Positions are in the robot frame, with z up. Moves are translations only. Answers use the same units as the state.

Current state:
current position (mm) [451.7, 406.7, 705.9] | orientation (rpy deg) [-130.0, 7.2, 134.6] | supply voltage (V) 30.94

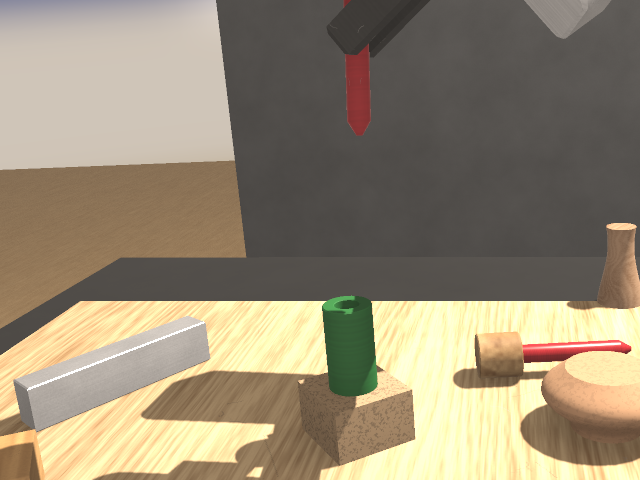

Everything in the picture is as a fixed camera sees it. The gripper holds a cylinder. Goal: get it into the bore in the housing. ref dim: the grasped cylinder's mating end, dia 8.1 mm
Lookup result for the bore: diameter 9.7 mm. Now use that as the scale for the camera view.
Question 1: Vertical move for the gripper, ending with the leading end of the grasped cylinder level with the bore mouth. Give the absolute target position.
[451.7, 406.7, 641.4]
